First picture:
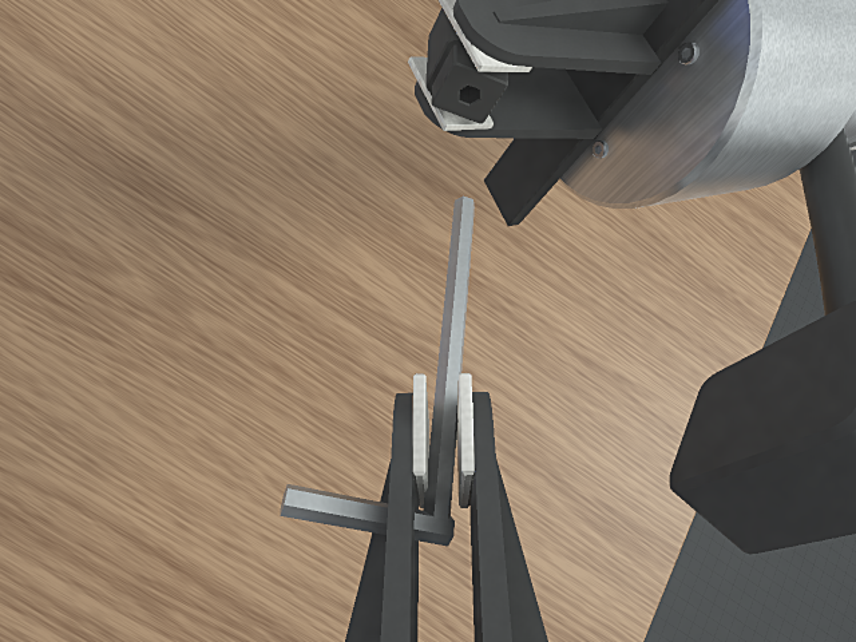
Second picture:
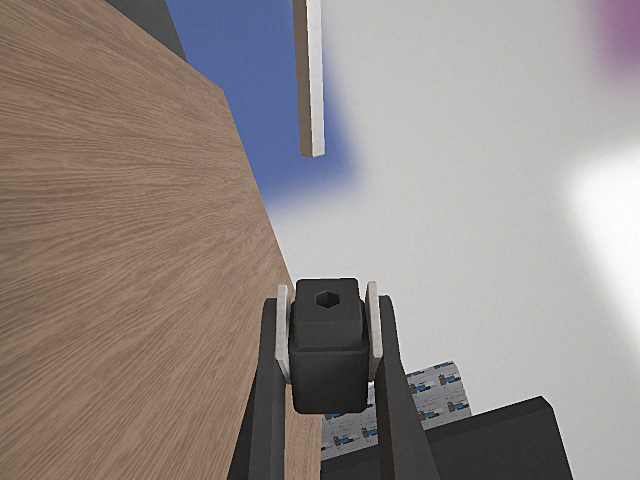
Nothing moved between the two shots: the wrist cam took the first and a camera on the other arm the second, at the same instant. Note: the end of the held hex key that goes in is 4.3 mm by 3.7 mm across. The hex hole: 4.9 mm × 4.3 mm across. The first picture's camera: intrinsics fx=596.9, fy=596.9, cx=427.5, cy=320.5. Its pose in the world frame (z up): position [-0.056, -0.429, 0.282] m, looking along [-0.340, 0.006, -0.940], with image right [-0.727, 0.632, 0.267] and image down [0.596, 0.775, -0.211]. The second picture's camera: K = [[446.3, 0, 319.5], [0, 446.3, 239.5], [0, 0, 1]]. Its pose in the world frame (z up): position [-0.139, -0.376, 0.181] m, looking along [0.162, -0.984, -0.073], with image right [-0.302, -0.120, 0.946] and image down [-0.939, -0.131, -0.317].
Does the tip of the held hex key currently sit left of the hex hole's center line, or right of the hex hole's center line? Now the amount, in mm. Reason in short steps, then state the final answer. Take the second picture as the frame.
Tip at (312, 153), hex hole at (327, 298)
Gap along the axis ≈ 29.1 mm
Pushed straight in, it lands at (318, 298)
Its miss has a component of 9.1 px left
Scale that way ≈ 5.27 px/mm
Offset = 9.1 / 5.27 = 1.7 mm
Answer: left, 1.7 mm
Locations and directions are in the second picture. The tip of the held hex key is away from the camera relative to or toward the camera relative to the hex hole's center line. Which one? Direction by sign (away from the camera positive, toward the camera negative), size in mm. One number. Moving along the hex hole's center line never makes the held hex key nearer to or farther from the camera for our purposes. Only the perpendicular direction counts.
0.0
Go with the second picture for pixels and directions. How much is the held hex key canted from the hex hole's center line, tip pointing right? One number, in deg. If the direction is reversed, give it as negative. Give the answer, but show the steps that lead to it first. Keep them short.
Tip at (312, 153)
10 mm back along its center line: (309, 86)
If it were straight, that would be at (309, 87)
The difference has a component of 0.0 px left
At about 6.97 px/mm, that's 0.0 / 6.97 = 0.0 mm
Its rear end leans asin(0.0 / 10) = 0° that way
Answer: 0
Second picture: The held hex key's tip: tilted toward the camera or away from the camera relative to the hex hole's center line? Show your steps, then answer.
Tip at (312, 153)
10 mm back along its center line: (309, 86)
If it were straight, that would be at (309, 87)
The difference has a component of 1.2 px away from the camera
At about 1.74 px/mm, that's 1.2 / 1.74 = 0.7 mm
Its rear end leans asin(0.7 / 10) = 4° that way, so its tip points toward the camera
Answer: toward
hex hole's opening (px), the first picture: (469, 95)
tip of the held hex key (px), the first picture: (464, 202)
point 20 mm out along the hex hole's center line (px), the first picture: (468, 163)
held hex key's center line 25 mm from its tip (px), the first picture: (455, 309)
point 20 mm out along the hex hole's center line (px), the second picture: (324, 205)
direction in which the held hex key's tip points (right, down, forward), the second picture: [0.03, 0.88, 0.48]
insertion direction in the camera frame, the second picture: [0.03, 0.84, 0.54]
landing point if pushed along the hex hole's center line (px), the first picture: (465, 101)
